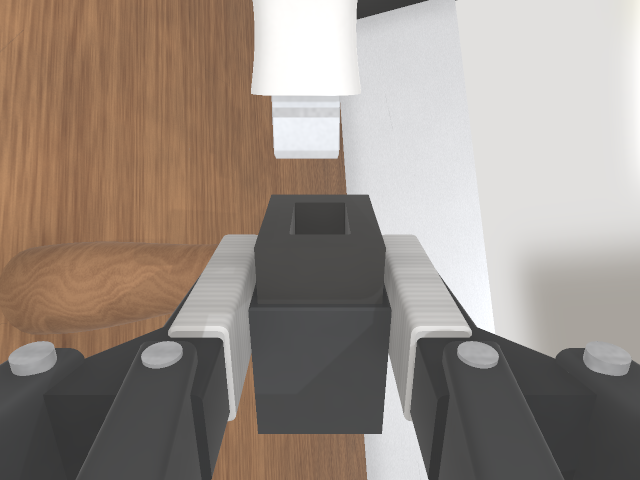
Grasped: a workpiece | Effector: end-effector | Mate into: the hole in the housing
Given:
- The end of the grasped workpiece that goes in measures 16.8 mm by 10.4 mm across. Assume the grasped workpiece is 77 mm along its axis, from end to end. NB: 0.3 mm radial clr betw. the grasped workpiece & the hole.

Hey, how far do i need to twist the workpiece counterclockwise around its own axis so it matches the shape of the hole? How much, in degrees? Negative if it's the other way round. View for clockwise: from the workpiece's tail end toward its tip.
0
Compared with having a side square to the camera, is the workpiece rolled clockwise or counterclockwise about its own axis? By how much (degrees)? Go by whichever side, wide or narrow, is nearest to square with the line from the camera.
clockwise, 2°
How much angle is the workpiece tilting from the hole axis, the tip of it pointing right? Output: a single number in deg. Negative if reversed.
0
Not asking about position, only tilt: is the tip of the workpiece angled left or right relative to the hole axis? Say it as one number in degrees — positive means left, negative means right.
0
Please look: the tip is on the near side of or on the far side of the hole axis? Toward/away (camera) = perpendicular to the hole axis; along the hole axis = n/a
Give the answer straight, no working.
near side
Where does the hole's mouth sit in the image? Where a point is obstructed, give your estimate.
[319, 217]
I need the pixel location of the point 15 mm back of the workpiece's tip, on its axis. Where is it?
[306, 56]
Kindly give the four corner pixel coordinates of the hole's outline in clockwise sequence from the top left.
[294, 202], [345, 202], [350, 234], [289, 234]
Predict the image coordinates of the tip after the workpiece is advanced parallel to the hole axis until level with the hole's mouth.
[308, 221]
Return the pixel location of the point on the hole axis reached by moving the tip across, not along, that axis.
[319, 145]
